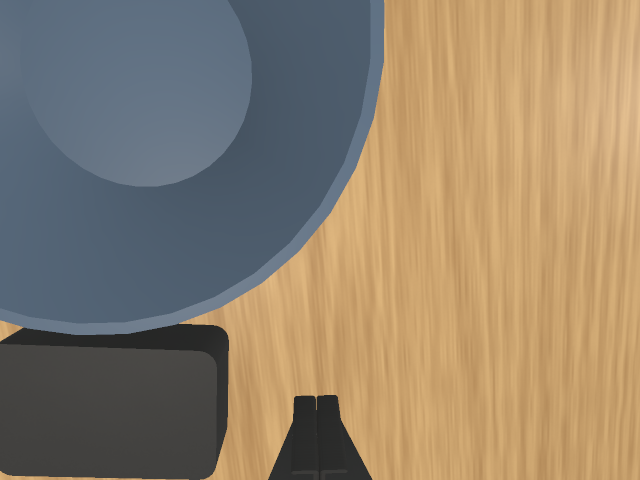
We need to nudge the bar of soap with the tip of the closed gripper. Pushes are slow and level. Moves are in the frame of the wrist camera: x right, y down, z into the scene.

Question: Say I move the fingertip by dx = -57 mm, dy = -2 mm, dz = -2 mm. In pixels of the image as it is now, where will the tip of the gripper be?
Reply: [163, 404]

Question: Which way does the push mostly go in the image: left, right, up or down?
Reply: left

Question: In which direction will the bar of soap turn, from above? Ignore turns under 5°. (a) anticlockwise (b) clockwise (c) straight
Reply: c

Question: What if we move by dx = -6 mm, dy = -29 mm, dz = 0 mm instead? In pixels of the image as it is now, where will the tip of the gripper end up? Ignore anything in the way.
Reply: [300, 332]
